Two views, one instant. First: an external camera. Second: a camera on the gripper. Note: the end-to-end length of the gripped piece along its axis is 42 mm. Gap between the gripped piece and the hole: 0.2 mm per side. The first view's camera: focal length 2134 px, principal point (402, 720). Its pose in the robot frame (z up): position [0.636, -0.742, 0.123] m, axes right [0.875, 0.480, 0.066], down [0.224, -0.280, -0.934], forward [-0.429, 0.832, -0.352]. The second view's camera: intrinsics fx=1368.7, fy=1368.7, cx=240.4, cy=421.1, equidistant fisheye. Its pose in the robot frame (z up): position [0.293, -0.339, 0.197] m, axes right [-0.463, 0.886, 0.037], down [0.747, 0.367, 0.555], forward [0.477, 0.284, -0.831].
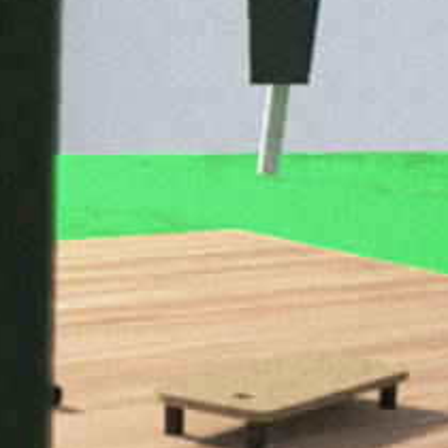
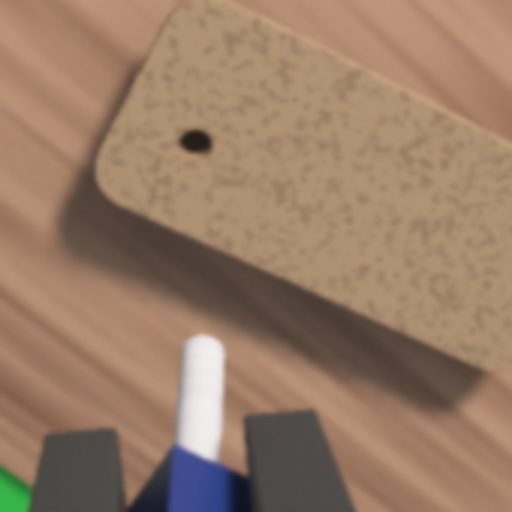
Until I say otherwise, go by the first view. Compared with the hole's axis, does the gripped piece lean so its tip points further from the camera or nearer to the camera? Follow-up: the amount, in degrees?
Further, 3°
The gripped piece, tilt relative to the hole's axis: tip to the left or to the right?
Left
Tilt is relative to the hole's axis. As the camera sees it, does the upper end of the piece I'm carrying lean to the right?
Yes
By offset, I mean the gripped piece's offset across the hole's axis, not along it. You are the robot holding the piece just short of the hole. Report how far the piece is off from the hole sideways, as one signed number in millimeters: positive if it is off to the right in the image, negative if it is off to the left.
+4 mm
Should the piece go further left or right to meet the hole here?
left
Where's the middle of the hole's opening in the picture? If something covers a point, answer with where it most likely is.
(243, 396)
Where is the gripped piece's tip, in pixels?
(268, 173)
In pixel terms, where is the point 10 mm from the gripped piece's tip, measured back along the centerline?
(273, 131)
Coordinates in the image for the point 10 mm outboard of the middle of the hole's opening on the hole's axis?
(245, 355)
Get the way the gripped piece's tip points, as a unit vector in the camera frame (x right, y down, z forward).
[-0.16, 0.90, 0.40]
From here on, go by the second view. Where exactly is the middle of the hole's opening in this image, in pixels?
(195, 144)
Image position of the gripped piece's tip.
(202, 353)
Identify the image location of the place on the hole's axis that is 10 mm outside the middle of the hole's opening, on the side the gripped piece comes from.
(196, 171)
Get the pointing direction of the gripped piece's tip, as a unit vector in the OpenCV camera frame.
[0.01, -0.63, 0.78]
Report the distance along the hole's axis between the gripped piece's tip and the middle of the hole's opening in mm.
54 mm
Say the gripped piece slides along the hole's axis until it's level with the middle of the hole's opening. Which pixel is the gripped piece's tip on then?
(197, 167)
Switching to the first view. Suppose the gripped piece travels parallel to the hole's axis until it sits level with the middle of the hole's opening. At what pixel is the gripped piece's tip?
(258, 397)
